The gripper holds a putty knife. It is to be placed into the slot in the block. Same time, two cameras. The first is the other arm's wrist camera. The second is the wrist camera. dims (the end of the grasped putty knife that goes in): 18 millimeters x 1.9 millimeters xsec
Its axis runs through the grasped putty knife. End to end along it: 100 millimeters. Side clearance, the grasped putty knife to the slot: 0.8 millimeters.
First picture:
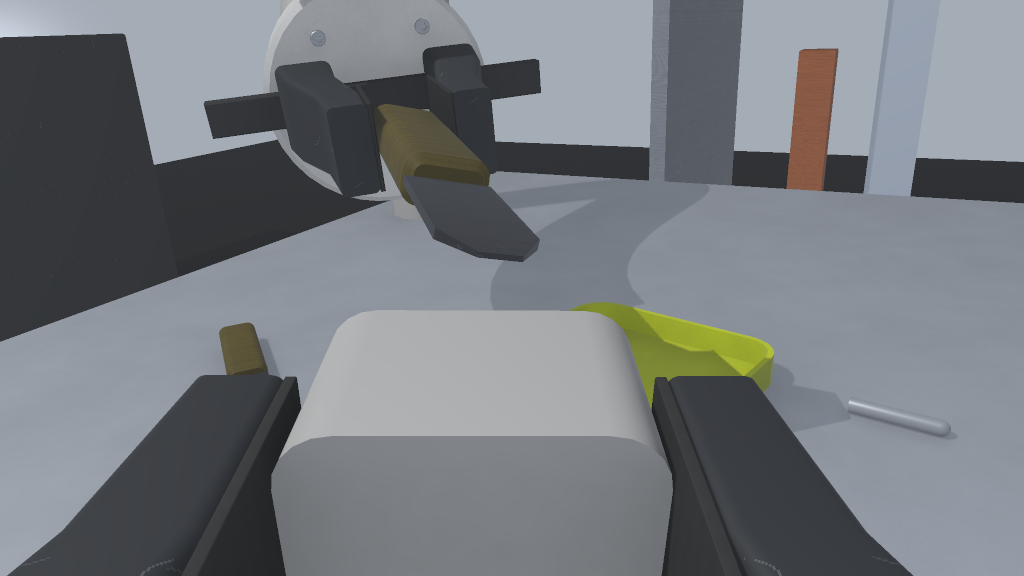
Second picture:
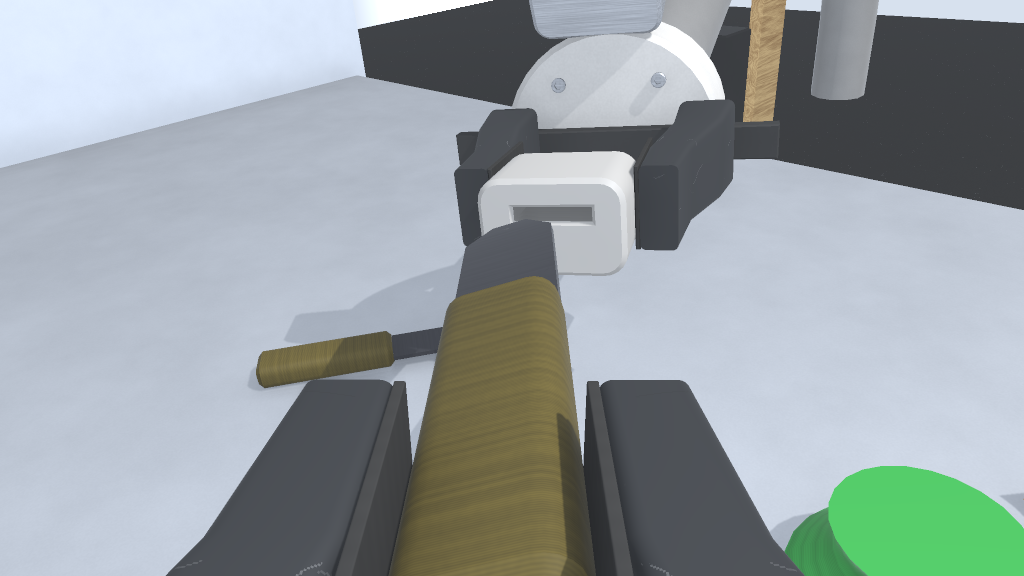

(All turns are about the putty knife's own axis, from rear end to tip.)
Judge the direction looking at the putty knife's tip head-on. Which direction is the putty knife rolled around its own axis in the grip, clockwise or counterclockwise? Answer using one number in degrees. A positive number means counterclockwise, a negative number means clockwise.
-17.3
